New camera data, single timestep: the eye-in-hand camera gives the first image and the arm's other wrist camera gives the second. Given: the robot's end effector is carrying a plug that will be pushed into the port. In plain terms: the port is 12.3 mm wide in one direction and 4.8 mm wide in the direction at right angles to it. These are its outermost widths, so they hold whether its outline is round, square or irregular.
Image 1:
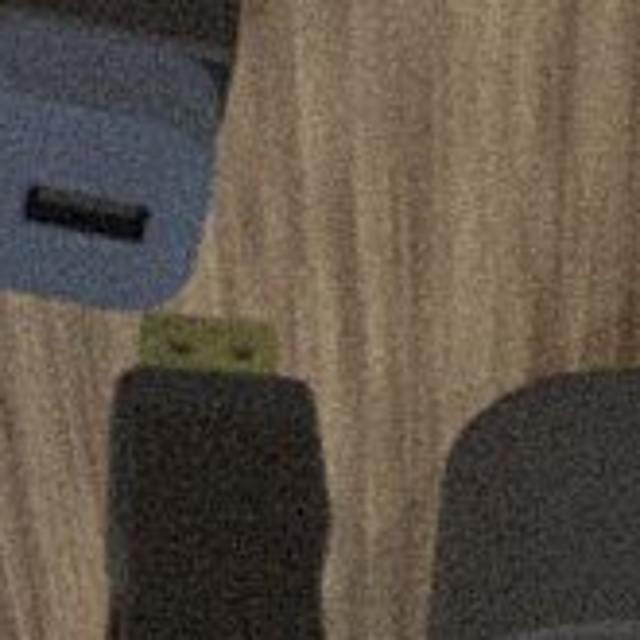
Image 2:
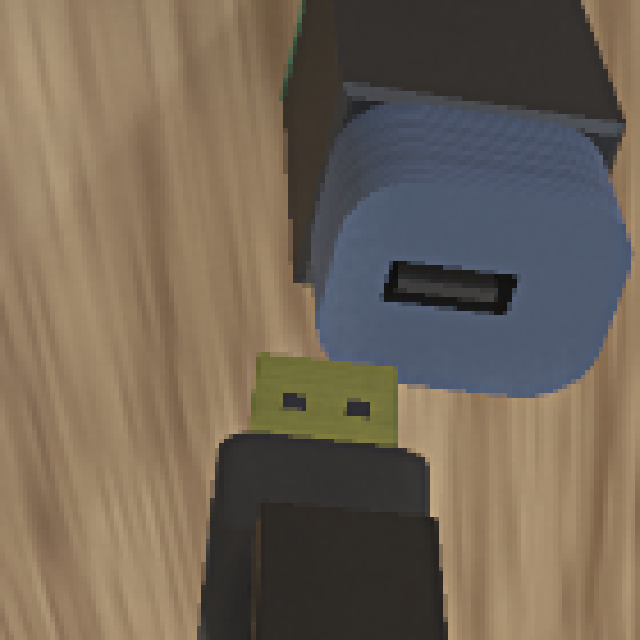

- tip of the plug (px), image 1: [205, 334]
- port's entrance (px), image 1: [85, 214]
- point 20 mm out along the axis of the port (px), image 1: [61, 347]
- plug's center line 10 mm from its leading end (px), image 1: [209, 401]
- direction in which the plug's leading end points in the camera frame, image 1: [-0.03, -0.35, 0.93]
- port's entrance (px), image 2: [450, 288]
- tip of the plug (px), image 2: [325, 376]
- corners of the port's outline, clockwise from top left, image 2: [391, 259], [519, 276], [506, 316], [380, 300]
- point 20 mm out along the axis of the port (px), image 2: [474, 428]
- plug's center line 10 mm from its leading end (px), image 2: [321, 461]
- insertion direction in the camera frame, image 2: [-0.05, -0.45, 0.89]
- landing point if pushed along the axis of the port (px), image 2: [317, 273]
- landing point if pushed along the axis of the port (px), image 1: [212, 236]
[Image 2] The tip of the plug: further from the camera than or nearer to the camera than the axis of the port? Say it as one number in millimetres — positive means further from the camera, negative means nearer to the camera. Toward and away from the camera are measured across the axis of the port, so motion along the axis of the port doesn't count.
-3.6
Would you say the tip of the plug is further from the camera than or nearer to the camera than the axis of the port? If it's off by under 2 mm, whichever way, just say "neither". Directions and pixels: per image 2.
nearer
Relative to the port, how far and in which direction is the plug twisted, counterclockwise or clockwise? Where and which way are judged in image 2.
It's twisted 4° counterclockwise.
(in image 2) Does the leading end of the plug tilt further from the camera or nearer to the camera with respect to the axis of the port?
nearer
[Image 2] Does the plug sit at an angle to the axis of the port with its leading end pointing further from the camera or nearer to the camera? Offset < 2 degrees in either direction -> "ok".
nearer
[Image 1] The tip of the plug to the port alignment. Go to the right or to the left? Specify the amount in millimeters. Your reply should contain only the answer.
left, 12.6 mm
